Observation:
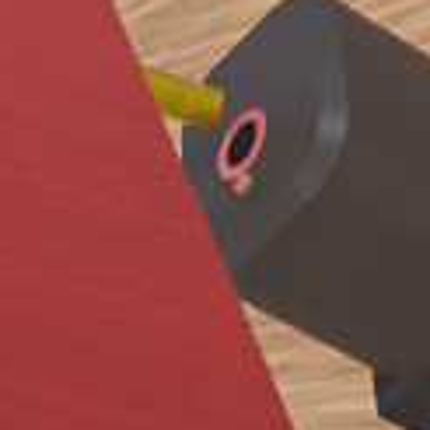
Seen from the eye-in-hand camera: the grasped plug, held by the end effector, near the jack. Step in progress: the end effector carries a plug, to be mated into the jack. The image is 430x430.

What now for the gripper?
Tilt the plug's tail end 10° toward the top of the picture and 8° toward the viewer, pivoting on its tip. Move the plug 1.6 mm toward the bottom of the picture and 3.3 mm toward the viewer. Then guide it straight in.
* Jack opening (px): (241, 143)
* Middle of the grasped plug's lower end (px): (219, 111)
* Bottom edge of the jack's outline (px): (230, 166)
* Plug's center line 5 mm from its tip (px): (172, 96)
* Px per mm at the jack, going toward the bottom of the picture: 10.9
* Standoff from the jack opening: 1.9 mm
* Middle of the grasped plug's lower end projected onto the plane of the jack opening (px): (235, 120)
